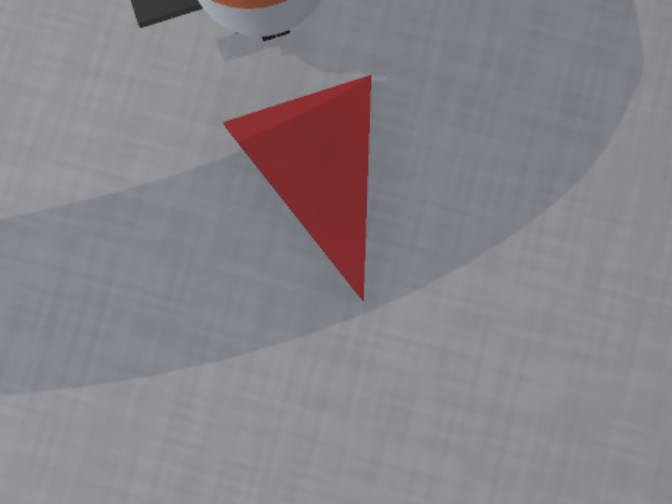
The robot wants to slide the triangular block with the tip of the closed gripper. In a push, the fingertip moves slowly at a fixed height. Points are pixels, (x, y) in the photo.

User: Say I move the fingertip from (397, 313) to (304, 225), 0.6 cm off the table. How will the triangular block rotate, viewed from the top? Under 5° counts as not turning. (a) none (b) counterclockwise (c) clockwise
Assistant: c
